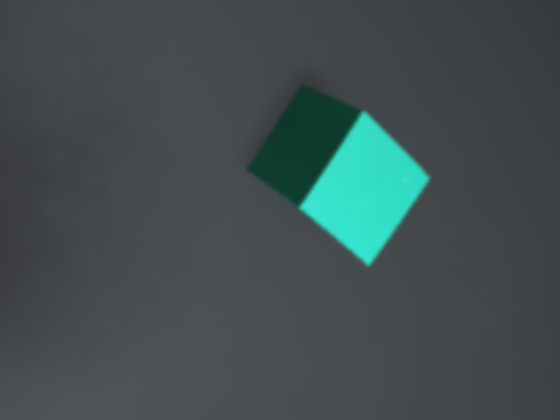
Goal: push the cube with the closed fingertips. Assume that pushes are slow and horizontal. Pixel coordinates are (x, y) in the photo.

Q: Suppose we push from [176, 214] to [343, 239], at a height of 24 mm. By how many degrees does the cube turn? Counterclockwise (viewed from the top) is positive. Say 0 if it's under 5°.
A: 17
